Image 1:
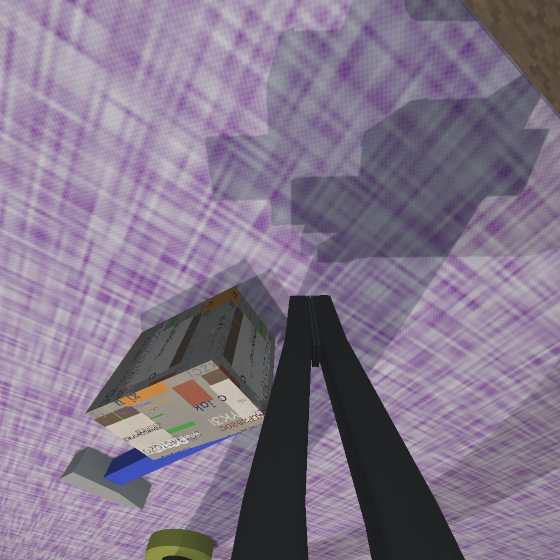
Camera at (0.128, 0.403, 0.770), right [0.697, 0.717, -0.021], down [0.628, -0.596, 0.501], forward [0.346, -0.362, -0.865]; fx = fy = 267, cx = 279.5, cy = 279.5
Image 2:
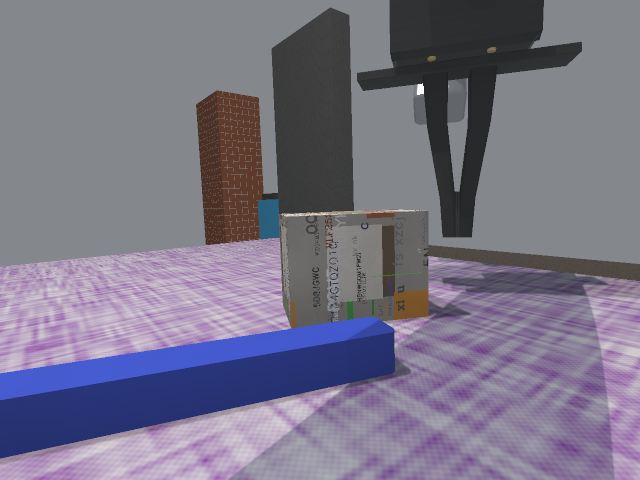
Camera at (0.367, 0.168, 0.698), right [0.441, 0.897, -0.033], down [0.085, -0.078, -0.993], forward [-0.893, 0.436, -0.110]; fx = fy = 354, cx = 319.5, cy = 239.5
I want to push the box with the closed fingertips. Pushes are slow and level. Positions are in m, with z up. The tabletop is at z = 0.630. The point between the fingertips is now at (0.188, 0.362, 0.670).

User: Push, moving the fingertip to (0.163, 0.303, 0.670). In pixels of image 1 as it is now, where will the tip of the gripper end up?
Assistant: (189, 341)

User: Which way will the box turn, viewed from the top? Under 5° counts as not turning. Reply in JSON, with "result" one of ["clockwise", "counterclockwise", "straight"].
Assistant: {"result": "counterclockwise"}
